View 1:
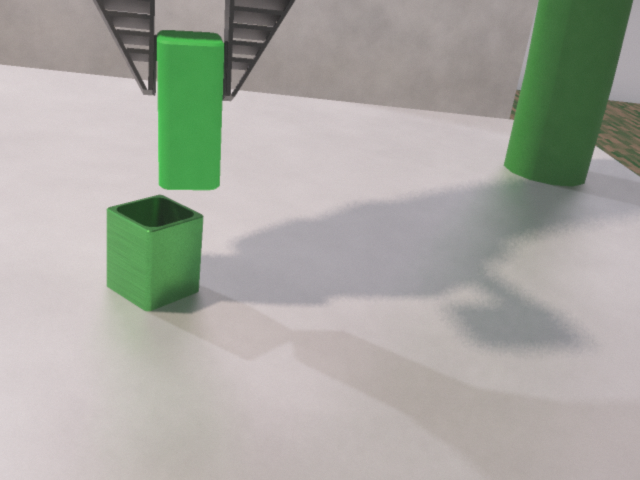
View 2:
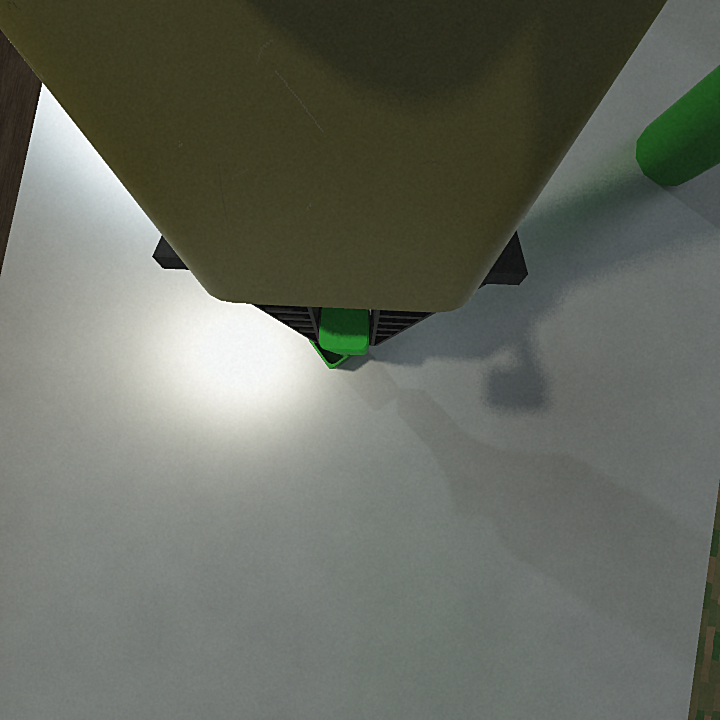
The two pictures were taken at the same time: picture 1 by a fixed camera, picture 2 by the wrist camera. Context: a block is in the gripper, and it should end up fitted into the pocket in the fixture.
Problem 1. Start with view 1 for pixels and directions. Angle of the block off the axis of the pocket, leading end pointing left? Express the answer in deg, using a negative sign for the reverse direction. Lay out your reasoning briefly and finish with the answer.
Leading end at [188, 179]
50 mm back along its center line: [190, 41]
If it were straight, that would be at [196, 41]
The difference has a component of 5.9 px left
At about 3.02 px/mm, that's 5.9 / 3.02 = 2.0 mm
Its tail end leans asin(2.0 / 50) = 2° that way, so its leading end points right
Answer: -2
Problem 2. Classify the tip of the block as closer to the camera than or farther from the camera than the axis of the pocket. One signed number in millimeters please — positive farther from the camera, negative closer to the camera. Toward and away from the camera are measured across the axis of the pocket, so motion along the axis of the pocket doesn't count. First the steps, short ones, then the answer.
Leading end at [188, 179], pocket at [155, 211]
Gap along the axis ≈ 11.9 mm
Pushed straight in, it lands at [187, 209]
Its miss has a component of 3.5 px farther from the camera
Scale that way ≈ 1.05 px/mm
Offset = 3.5 / 1.05 = 3.3 mm
Answer: 3.3
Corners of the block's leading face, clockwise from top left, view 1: [160, 169], [214, 170], [218, 190], [160, 190]
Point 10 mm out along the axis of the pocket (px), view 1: [156, 186]
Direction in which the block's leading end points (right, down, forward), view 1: [-0.09, 0.90, 0.43]
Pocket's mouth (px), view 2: [334, 343]
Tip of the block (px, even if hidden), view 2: [351, 337]
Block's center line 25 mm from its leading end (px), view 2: [348, 332]
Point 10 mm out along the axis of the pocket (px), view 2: [333, 341]
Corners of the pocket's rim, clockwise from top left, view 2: [310, 339], [338, 319], [358, 346], [330, 366]
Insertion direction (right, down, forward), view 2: [-0.01, 0.03, 1.00]
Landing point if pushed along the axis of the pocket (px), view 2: [352, 339]
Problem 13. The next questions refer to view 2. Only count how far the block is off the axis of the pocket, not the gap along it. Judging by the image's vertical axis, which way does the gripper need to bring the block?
Down
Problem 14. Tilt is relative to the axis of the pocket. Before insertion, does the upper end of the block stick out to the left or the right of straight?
left
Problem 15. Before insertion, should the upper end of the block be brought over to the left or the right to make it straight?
right
